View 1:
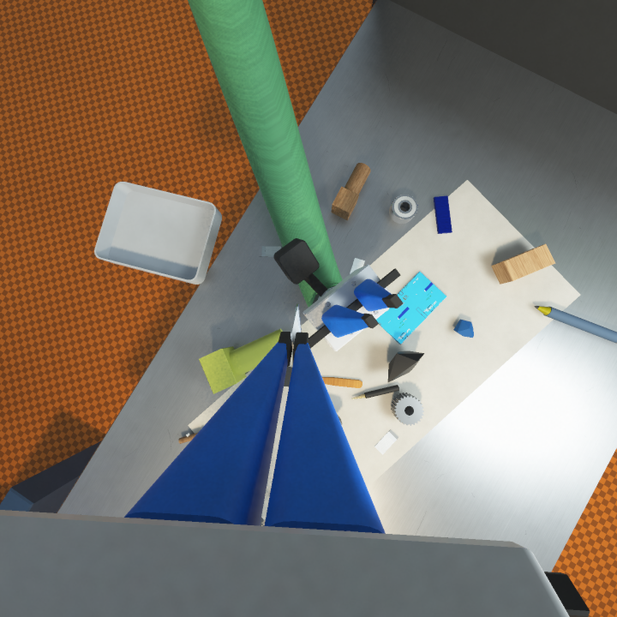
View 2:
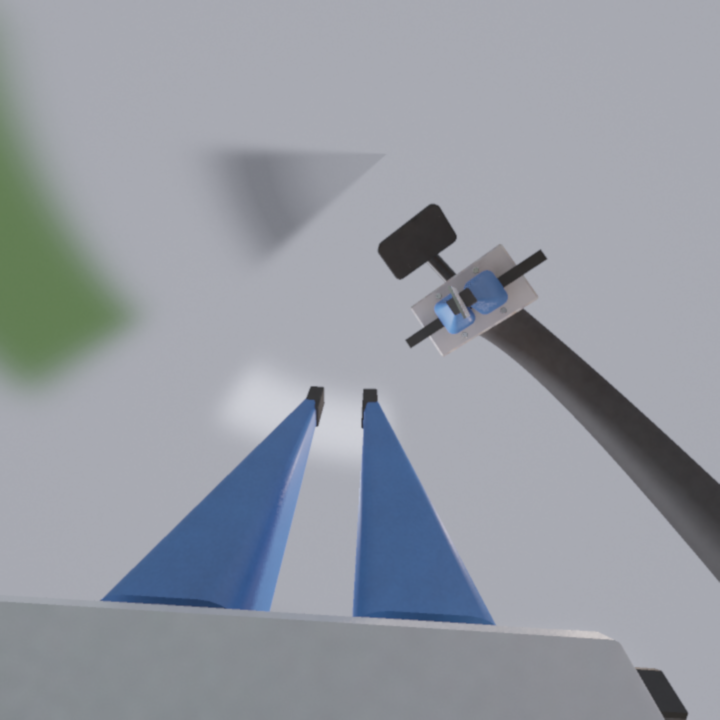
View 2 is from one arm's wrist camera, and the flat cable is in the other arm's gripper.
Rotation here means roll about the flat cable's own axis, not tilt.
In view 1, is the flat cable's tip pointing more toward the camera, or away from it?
away
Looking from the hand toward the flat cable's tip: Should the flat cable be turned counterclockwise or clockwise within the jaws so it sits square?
clockwise
